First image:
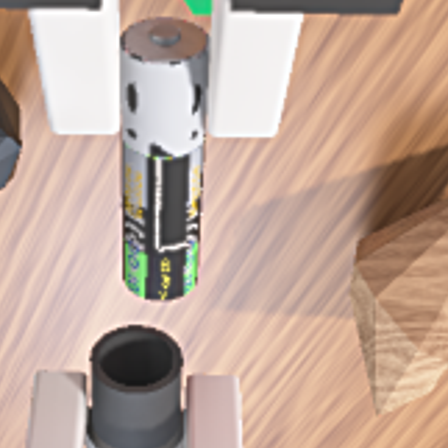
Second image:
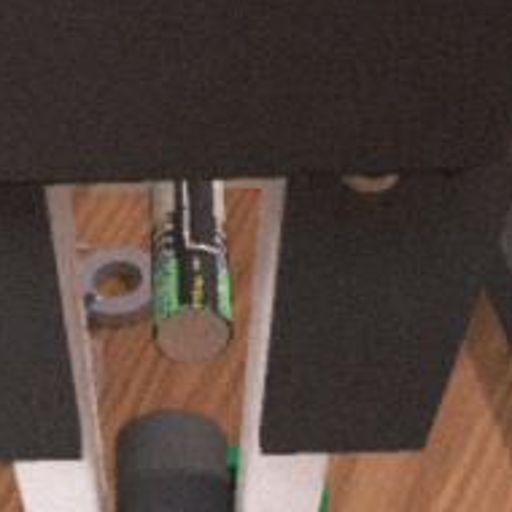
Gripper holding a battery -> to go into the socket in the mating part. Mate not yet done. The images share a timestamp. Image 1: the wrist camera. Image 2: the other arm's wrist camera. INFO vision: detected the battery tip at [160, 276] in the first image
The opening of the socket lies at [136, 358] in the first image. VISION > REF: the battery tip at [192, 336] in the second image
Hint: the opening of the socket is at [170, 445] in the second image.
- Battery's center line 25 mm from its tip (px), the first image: [162, 169]
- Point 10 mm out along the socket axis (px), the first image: [136, 324]
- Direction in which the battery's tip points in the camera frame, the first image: [-0.01, 0.69, 0.73]
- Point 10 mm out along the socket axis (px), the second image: [169, 396]
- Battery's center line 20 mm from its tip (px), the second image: [189, 247]
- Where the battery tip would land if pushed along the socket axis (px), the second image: [196, 445]
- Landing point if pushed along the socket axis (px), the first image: [157, 358]
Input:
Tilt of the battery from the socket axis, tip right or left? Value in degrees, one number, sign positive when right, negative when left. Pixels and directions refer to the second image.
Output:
0
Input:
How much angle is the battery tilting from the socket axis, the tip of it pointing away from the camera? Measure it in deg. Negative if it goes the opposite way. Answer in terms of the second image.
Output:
0
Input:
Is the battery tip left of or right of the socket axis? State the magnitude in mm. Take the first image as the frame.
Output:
4.4 mm right
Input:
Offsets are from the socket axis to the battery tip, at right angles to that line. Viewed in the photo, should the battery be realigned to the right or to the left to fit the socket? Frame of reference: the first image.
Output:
Left
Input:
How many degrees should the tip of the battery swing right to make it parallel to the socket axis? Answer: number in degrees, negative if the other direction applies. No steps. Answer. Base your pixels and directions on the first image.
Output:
0
